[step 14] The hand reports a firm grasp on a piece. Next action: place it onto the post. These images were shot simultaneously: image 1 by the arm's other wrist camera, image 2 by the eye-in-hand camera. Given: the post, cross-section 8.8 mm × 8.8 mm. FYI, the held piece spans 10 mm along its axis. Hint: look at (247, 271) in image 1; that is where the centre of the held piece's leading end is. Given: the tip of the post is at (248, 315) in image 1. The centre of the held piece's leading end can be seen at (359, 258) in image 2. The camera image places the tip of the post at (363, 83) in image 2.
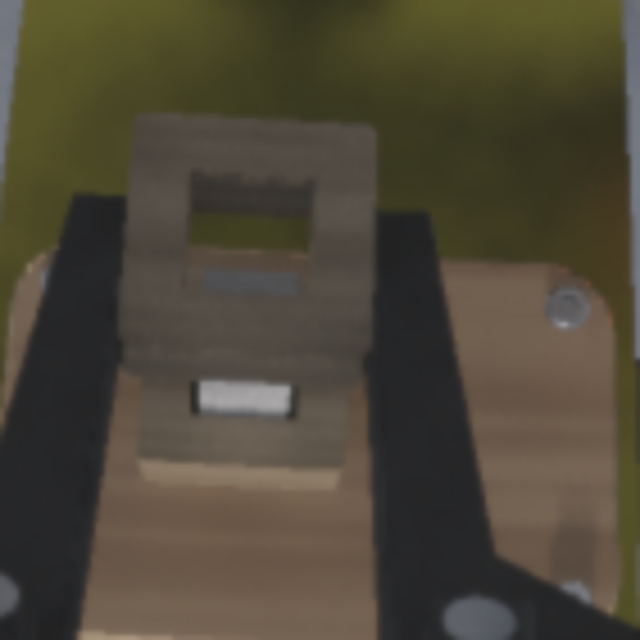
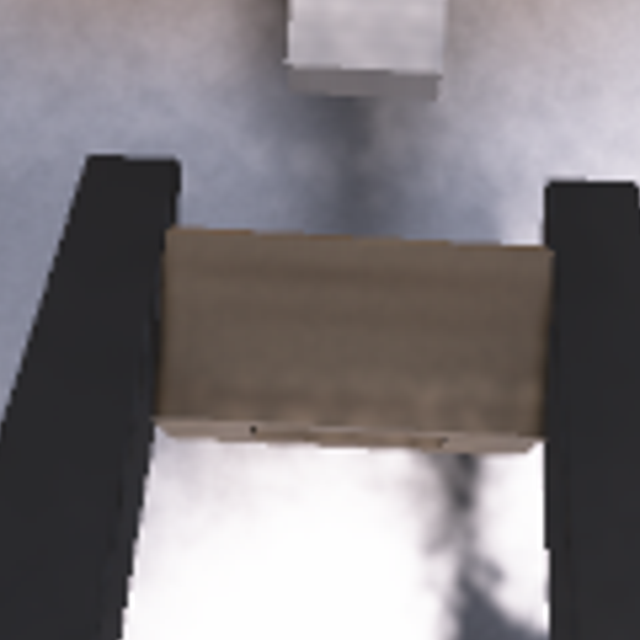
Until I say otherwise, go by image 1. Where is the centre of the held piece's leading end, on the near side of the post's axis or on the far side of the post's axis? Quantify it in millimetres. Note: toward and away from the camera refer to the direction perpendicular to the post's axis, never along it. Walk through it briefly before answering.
Image 1: leading end at (247, 271), post at (248, 315)
Image 2: leading end at (359, 258), post at (363, 83)
Let g be the gap along the axis, d the offset away from image 1's camera, and s the offset to the right in image 1
s ≈ -0.3 mm
In image 1 it looks 3.8 mm out along the axis: 0.31 g + 0.95 d = 3.8
In image 2 it looks 9.9 mm out along the axis: 0.98 g + 0.18 d = 9.9
Solving: g = 10.0 mm, d = 0.7 mm
So: 0.7 mm to the far side
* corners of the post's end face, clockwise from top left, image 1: (204, 268), (297, 273), (294, 362), (198, 357)
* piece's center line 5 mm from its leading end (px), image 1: (248, 252)
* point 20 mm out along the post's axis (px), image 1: (253, 242)
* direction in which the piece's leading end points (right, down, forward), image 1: [-0.06, 0.52, 0.85]
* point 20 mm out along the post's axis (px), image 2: (342, 440)
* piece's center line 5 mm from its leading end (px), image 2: (353, 347)
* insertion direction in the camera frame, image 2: [0.05, -0.95, 0.31]
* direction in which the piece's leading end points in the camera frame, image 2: [0.05, -0.95, 0.31]
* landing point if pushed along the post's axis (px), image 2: (369, 86)
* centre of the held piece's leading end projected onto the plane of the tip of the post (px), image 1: (245, 305)
